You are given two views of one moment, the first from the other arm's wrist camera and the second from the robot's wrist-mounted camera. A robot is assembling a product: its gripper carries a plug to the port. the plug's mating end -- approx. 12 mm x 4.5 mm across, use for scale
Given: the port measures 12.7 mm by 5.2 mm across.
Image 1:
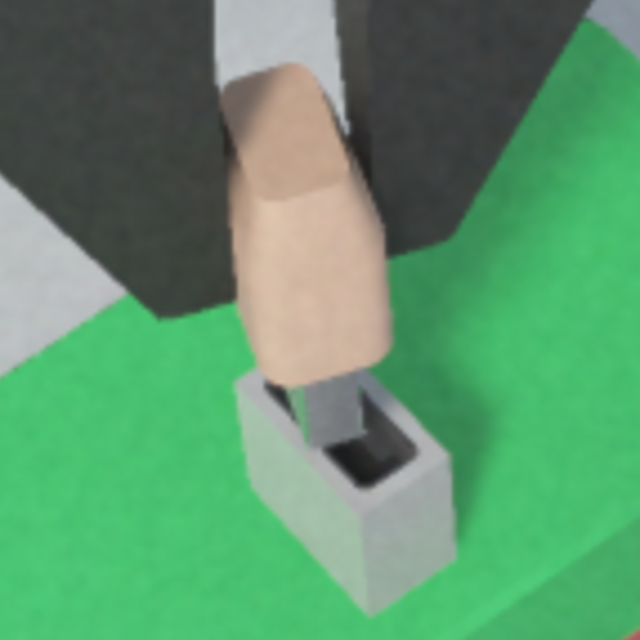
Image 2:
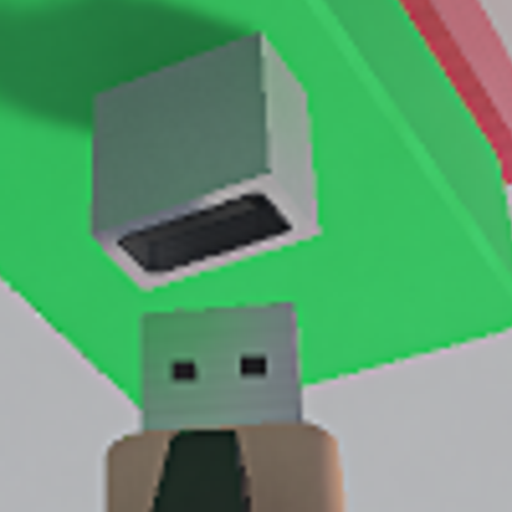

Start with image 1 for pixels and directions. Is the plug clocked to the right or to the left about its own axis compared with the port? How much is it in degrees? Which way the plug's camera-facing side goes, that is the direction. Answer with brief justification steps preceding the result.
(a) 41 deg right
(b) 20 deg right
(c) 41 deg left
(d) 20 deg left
Across its leading end, its midline runs from (285, 391) to (342, 374)
Matched to the port, that would run from (290, 398) to (337, 367)
So it's rolled about 20° to the left
Final answer: d
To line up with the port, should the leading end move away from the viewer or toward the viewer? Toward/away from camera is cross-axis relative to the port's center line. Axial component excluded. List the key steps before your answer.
Image 1: leading end at (313, 383), port at (340, 418)
Image 2: leading end at (219, 322), port at (203, 234)
Let g be the gap along the axis, d the offset away from image 1's camera, and s the offset to the right in image 1
s ≈ -1.7 mm
In image 1 it looks 3.0 mm out along the axis: 0.55 g + 0.83 d = 3.0
In image 2 it looks 6.8 mm out along the axis: 0.79 g - 0.05 d - 0.61 s = 6.8
Solving: g = 7.2 mm, d = -1.2 mm
Final answer: Away
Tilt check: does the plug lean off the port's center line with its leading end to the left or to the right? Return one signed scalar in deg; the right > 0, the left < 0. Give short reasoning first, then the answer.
Leading end at (313, 383)
30 mm back along its center line: (284, 140)
If it were straight, that would be at (284, 140)
The difference has a component of 0.0 px to the right
At about 14.51 px/mm, that's 0.0 / 14.51 = 0.0 mm
Its rear end leans asin(0.0 / 30) = 0° that way
Final answer: 0
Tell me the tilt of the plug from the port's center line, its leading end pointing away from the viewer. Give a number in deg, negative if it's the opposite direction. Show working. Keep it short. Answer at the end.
If it were straight, the plug would be seen about 34° from end-on
It's seen about 34° from end-on
Its rear end leans 34 - 34 = 0°
Final answer: 0
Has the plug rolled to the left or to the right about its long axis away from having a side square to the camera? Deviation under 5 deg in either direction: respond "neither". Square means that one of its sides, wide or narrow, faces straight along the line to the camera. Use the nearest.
Right
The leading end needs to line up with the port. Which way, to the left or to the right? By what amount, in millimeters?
Right, 1.7 mm
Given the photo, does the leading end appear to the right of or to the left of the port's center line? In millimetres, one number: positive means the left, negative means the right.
1.7
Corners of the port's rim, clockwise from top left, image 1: (266, 385), (318, 350), (416, 453), (363, 489)
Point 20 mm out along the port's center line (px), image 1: (324, 269)
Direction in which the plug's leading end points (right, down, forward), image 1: [0.14, 0.50, 0.86]
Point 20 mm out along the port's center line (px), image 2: (209, 456)
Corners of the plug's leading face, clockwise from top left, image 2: (139, 311), (293, 299), (299, 332), (149, 343)
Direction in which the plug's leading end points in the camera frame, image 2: [0.05, -0.72, 0.70]
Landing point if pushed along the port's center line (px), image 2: (217, 248)
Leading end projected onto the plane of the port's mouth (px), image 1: (320, 434)
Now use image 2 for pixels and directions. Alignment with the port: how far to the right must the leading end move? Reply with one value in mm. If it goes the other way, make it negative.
-1.1
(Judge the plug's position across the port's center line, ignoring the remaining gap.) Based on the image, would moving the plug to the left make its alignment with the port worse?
No
